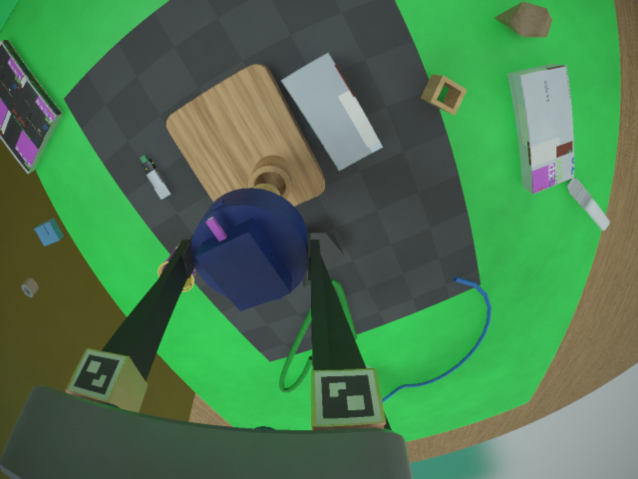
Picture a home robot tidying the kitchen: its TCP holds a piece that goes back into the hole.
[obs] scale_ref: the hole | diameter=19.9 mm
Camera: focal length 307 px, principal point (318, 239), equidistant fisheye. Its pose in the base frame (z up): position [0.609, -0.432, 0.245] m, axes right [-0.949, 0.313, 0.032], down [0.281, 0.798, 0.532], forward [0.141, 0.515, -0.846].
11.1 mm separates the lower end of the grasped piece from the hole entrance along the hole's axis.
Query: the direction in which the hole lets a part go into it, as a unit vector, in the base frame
[0.00, 0.00, -1.00]

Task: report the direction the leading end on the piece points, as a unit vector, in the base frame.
[0.00, 0.00, -1.00]

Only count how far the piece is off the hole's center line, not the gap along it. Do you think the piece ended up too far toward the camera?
No

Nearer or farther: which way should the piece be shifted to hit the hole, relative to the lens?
Nearer

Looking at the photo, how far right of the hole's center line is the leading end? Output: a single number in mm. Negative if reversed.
-0.5

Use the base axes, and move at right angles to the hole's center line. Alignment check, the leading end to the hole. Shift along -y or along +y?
-y
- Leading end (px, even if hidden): (265, 197)
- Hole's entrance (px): (269, 187)
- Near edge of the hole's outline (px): (273, 173)
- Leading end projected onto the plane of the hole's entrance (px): (267, 190)
